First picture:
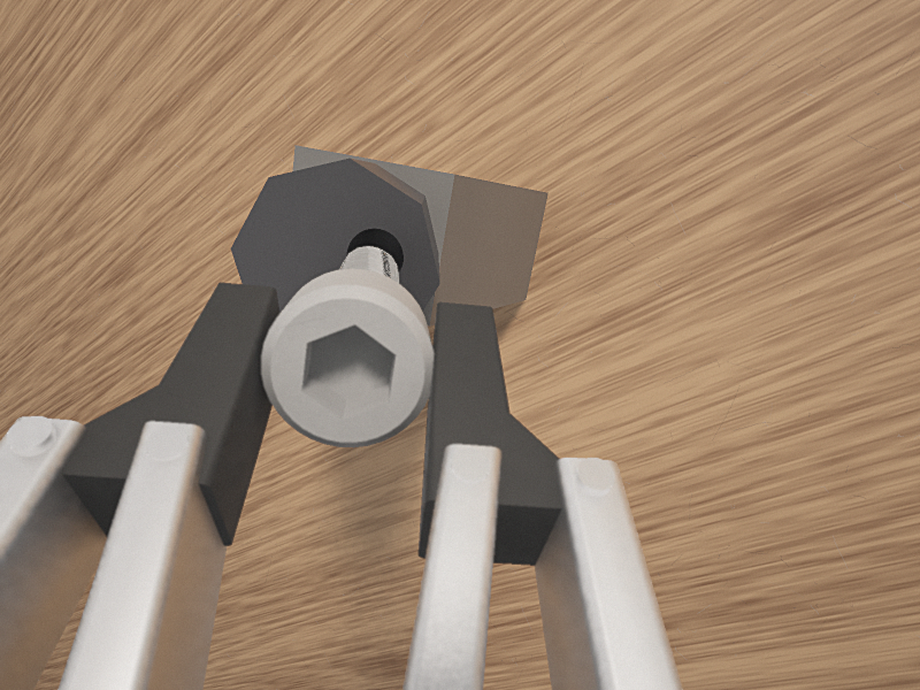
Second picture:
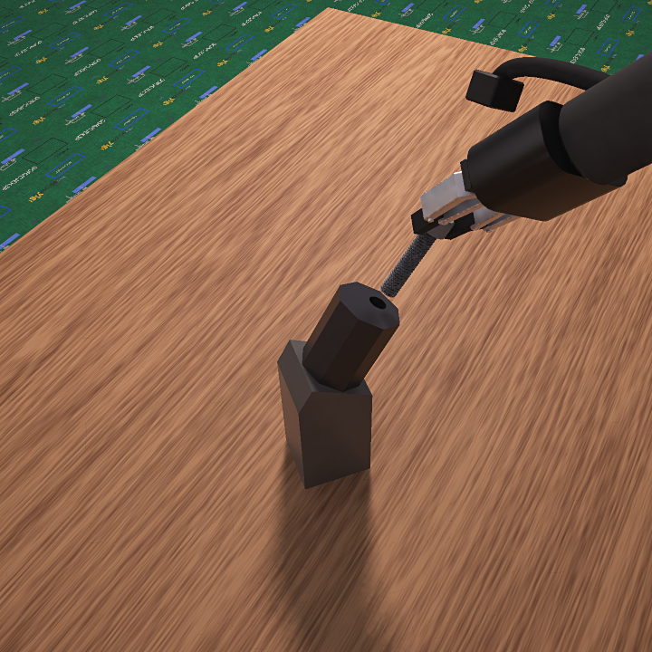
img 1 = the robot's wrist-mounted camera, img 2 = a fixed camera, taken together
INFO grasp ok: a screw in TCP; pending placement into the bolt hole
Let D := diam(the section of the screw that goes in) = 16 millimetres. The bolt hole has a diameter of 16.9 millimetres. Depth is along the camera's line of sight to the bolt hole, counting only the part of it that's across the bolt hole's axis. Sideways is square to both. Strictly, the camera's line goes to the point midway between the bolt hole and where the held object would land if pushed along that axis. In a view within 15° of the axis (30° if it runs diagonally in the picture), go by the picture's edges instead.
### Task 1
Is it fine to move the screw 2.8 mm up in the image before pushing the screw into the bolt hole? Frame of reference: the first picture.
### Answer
No. Swing the screw's rear end 4° left, pivoting on its tip. Then make that move, and slide it straight in.
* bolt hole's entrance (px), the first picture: [375, 257]
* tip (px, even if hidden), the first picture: [369, 274]
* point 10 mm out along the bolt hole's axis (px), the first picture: [371, 261]
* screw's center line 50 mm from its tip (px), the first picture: [360, 316]
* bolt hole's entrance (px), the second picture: [377, 302]
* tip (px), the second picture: [387, 291]
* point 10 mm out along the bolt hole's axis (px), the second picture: [383, 294]
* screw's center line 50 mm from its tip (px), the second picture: [419, 247]
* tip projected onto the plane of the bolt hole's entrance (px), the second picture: [379, 304]
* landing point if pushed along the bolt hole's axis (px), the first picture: [374, 266]
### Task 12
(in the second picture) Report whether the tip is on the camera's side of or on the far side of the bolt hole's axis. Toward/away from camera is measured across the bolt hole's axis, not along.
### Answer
camera's side
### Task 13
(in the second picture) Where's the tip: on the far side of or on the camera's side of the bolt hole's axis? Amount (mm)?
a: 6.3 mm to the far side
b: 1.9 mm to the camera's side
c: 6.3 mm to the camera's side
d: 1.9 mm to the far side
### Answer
b
